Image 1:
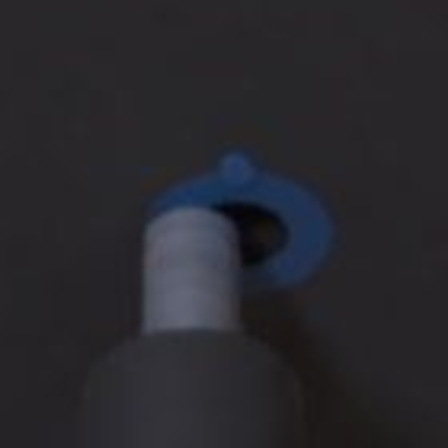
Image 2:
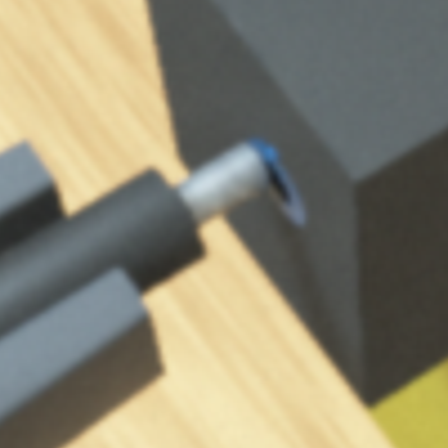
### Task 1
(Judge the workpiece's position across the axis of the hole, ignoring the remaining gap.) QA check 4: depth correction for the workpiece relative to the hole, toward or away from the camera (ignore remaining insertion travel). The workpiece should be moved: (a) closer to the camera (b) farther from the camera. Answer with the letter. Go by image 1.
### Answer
b
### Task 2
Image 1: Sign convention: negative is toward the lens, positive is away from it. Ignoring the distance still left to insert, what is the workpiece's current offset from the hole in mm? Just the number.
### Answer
-1
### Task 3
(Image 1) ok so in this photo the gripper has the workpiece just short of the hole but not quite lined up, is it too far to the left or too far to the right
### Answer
too far to the left
